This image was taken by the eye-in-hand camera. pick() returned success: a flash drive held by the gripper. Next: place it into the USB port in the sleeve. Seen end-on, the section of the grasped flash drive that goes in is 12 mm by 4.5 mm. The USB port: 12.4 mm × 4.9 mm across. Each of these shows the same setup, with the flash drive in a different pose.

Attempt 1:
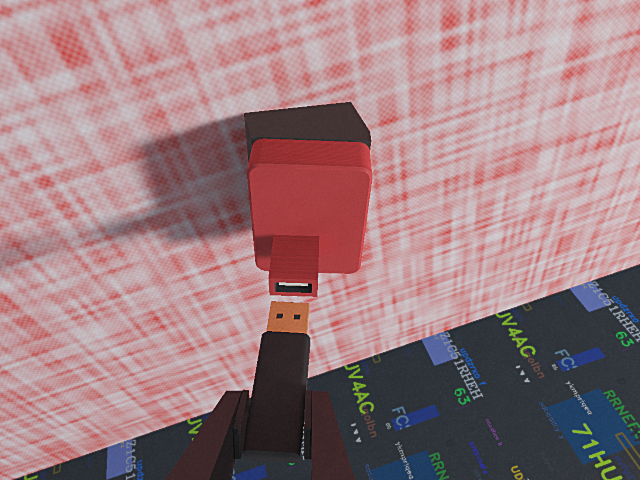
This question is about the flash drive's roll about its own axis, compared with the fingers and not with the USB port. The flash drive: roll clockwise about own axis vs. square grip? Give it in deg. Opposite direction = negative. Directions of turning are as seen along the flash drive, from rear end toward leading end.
0

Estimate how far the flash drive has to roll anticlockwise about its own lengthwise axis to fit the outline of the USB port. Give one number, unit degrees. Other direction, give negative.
-1

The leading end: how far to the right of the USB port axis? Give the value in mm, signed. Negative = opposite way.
-0.5

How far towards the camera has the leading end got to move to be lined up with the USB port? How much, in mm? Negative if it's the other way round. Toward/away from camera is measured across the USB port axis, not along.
-2.3

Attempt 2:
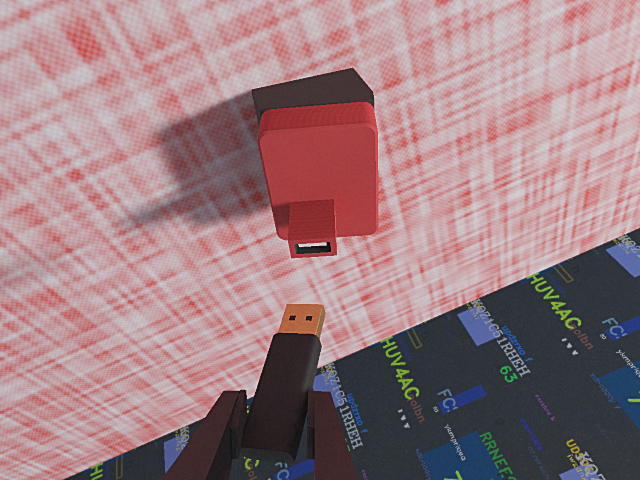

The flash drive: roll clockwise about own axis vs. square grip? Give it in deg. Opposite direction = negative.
-14

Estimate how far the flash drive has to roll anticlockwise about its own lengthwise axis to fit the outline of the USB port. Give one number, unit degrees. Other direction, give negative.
-7

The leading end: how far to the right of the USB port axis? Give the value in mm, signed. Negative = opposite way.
-1.8

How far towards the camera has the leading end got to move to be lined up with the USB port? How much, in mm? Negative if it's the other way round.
3.2

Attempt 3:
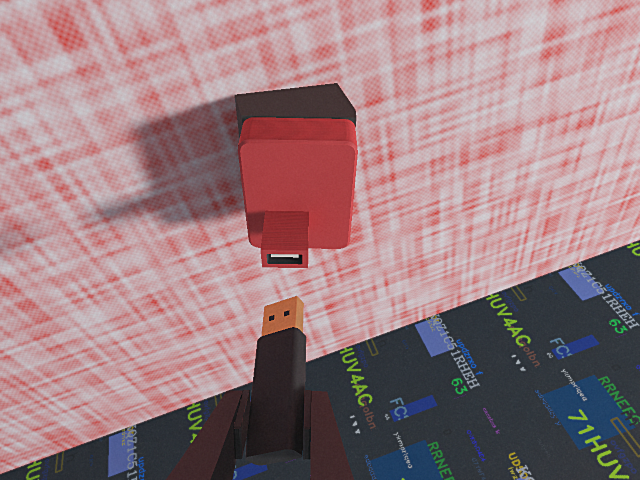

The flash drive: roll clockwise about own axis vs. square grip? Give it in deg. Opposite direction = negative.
-29

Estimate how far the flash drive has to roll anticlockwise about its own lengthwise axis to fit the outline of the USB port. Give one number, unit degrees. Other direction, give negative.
-29

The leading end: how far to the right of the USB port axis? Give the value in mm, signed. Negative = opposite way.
0.8

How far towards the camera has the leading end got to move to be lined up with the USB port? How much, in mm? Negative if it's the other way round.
-1.6

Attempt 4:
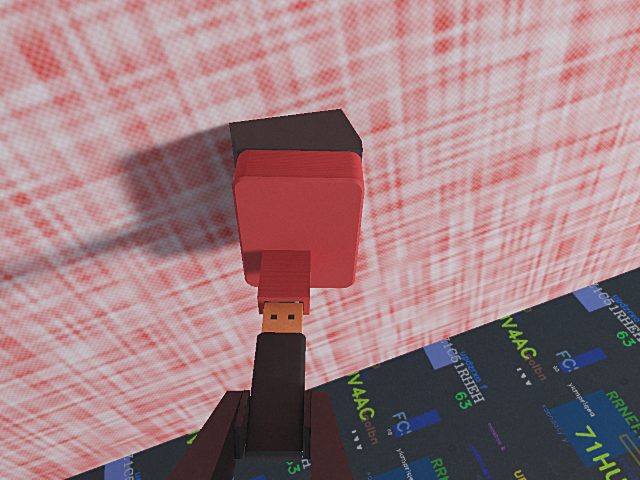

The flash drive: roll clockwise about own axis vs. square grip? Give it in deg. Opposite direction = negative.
0

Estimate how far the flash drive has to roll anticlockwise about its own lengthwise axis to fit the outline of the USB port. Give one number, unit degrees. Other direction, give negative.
0

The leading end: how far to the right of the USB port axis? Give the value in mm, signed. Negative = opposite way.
0.0

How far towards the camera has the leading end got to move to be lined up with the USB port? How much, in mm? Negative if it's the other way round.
0.0

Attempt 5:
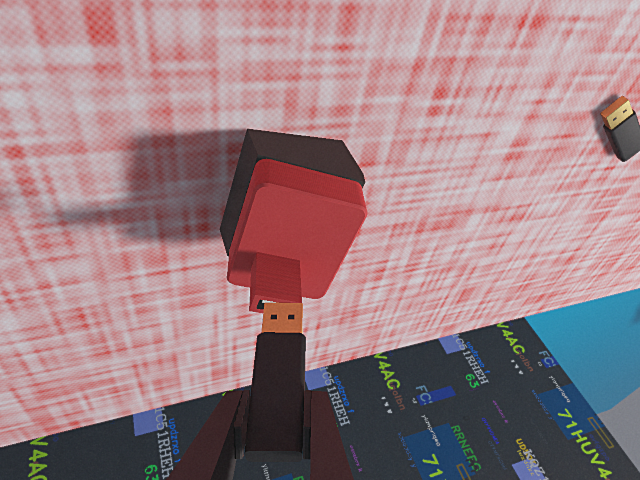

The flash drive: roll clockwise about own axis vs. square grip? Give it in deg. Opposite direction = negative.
0

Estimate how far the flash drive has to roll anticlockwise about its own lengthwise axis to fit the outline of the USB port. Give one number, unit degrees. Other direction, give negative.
-18

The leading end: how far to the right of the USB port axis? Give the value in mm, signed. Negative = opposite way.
2.8

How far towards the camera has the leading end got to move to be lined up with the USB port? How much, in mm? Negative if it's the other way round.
-9.8

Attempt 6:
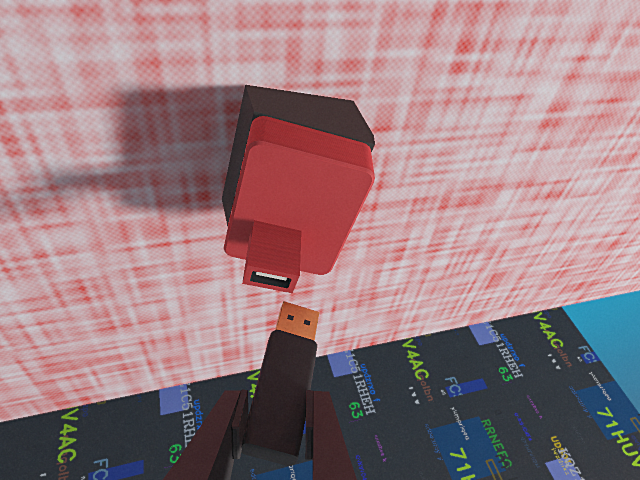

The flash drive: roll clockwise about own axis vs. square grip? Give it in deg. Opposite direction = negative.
16

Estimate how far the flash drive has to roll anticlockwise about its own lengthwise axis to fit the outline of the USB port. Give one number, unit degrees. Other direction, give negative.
0

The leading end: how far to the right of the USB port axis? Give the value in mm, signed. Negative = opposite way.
9.7

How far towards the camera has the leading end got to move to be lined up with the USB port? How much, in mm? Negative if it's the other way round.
8.3

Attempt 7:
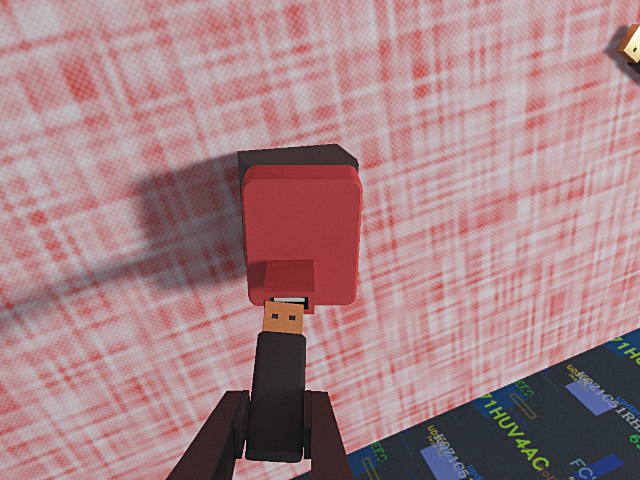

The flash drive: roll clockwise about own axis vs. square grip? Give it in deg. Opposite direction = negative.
8

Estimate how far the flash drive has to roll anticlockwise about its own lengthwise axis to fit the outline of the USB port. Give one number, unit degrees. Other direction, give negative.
8

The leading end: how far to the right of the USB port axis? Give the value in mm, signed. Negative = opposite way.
-1.7

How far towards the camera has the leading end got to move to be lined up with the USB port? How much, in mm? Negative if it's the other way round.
-0.3

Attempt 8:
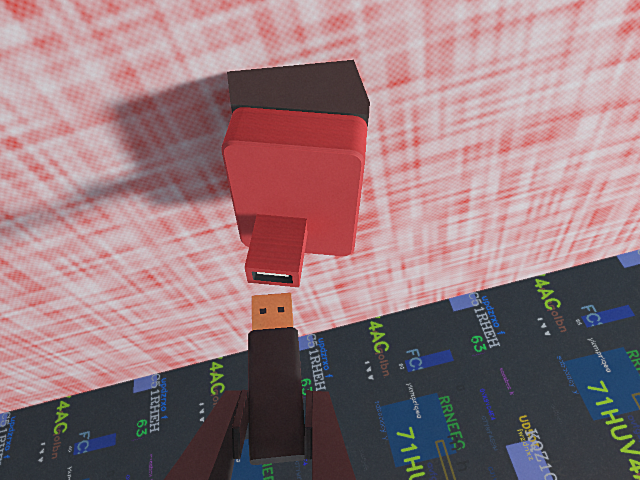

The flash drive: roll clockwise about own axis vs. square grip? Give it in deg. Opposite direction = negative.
0

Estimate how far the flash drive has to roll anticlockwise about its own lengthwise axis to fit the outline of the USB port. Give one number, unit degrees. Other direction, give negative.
0

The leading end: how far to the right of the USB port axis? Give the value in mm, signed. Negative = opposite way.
0.9

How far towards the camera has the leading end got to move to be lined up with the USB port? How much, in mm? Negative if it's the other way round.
4.2
